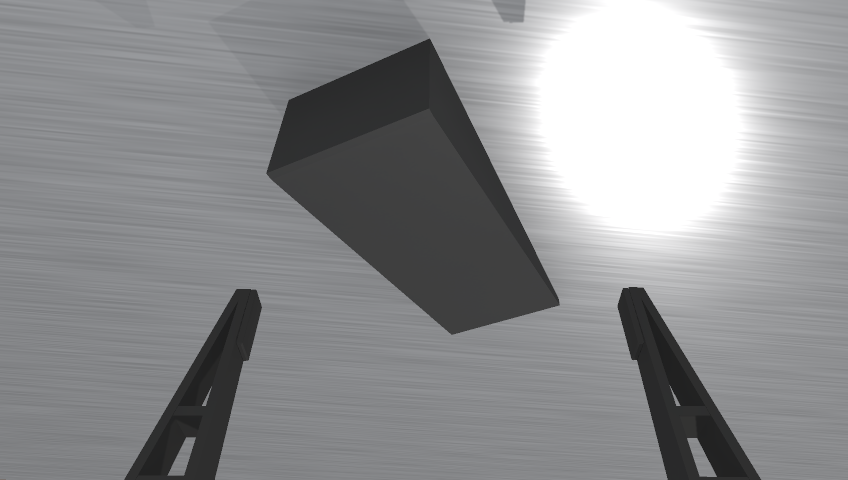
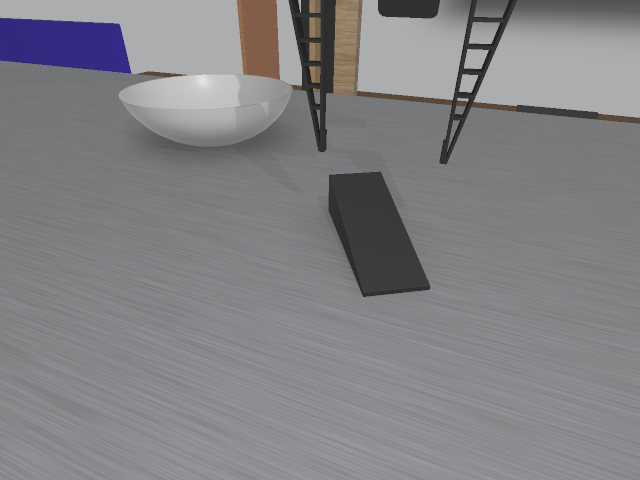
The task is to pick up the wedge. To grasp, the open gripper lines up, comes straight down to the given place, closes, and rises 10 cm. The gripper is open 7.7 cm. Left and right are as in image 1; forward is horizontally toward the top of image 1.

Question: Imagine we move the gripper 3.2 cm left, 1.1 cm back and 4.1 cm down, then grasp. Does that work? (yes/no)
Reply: no
